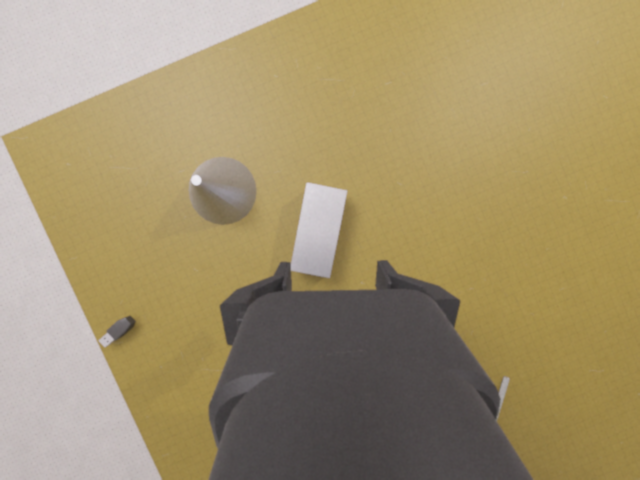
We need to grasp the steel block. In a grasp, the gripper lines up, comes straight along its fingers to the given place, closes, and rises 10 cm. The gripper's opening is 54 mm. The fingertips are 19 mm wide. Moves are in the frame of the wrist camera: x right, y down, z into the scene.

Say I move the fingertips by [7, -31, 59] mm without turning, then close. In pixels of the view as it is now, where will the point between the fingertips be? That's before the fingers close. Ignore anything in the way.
[338, 228]

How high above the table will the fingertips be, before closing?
11 mm

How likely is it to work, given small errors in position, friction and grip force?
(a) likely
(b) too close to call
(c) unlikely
c

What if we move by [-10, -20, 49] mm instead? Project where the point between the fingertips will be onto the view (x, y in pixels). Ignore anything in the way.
[318, 241]

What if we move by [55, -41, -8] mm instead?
[424, 208]

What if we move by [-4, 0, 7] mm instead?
[326, 272]

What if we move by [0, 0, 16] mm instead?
[332, 271]

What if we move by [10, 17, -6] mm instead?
[351, 303]

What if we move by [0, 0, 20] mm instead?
[332, 270]

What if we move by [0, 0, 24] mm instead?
[332, 269]

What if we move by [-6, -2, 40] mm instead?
[323, 264]
